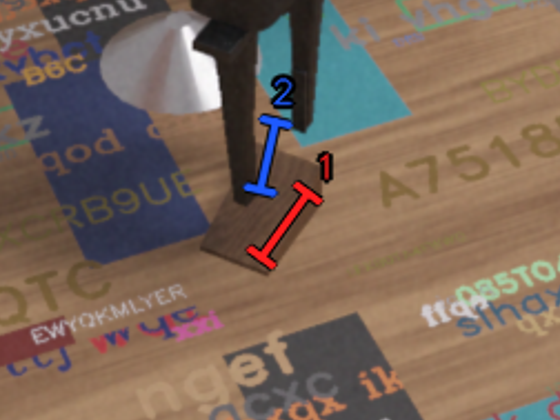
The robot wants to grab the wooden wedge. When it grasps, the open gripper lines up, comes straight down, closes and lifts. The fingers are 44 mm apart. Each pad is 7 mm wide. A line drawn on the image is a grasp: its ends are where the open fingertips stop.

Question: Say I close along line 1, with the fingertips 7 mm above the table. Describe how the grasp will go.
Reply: A finger hits the wooden wedge on the way in.
